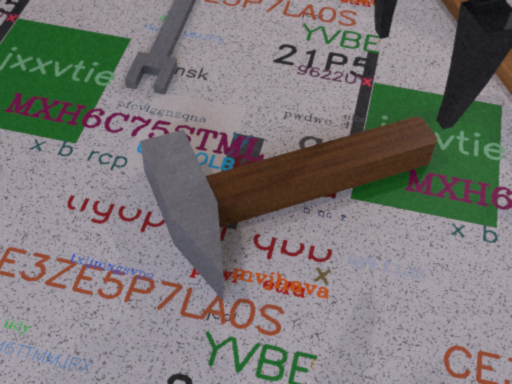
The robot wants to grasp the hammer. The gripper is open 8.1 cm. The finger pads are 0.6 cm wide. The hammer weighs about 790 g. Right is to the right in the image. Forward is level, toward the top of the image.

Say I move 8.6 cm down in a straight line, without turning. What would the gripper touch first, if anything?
The table
